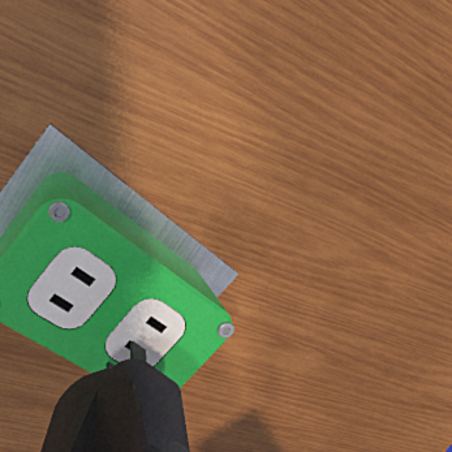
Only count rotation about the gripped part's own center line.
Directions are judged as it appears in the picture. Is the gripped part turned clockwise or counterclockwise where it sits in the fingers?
Counterclockwise
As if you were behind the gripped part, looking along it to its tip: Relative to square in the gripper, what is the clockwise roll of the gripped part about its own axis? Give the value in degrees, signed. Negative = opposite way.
-24
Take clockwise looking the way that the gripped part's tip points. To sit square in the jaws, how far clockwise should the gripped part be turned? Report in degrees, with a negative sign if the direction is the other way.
24
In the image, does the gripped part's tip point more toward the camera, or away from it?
Away
